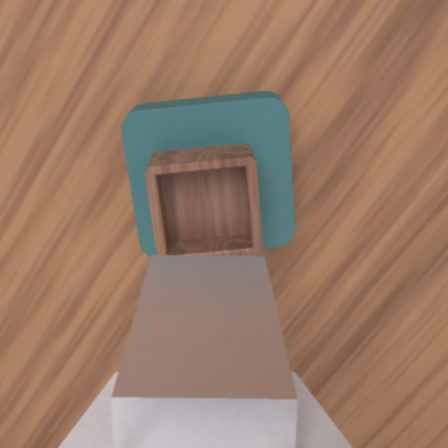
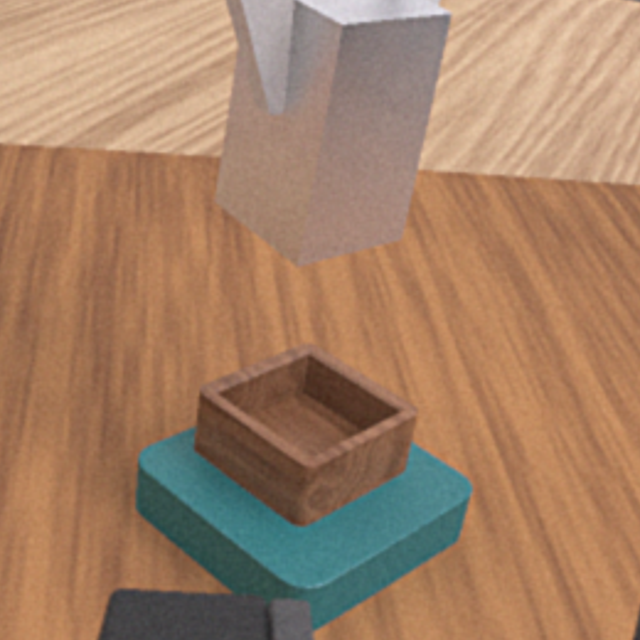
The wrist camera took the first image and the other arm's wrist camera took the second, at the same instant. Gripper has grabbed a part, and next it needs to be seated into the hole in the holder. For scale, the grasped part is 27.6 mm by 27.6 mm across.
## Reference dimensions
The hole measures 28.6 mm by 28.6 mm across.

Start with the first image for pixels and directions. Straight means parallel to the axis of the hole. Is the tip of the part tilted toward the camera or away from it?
away
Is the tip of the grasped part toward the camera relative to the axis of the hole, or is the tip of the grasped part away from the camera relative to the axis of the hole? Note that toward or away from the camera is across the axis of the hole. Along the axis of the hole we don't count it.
away
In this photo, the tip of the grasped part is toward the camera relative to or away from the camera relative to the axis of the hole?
away
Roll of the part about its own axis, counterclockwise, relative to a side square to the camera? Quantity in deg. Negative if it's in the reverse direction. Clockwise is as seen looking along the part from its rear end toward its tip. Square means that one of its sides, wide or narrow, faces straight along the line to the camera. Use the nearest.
1.0
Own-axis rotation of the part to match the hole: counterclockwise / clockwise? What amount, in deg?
counterclockwise, 6.1°
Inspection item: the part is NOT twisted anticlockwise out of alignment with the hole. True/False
True
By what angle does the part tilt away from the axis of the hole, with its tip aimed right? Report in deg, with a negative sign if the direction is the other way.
0.6
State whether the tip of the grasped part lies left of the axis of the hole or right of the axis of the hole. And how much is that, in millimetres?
right, 0.8 mm
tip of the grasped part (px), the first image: (207, 306)
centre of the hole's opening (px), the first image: (205, 213)
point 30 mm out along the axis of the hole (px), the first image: (204, 260)
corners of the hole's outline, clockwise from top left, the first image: (155, 176), (246, 167), (253, 248), (167, 256)
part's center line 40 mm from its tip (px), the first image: (205, 430)
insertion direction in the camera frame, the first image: [0.01, -0.29, 0.96]
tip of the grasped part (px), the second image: (307, 220)
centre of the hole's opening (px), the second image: (309, 400)
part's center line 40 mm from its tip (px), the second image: (342, 37)
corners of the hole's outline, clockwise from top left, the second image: (216, 390), (309, 351), (401, 409), (309, 455)
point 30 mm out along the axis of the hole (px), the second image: (328, 278)
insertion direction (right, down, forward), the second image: [-0.07, 0.91, 0.42]
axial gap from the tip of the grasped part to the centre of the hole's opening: 39.9 mm
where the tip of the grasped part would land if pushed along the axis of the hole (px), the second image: (285, 384)
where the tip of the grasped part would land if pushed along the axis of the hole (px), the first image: (207, 234)
